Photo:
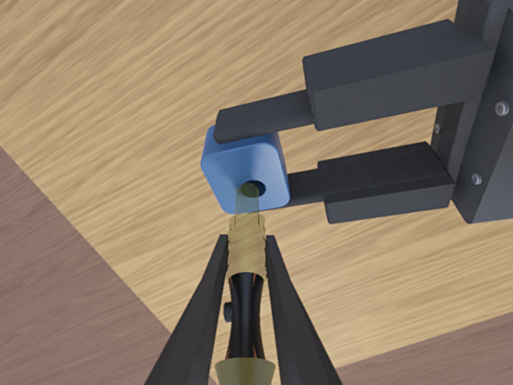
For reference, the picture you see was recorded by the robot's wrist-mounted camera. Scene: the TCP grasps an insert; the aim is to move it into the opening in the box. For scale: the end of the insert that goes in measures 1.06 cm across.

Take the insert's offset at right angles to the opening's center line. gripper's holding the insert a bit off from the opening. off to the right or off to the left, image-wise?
to the left
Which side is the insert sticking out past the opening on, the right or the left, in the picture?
left
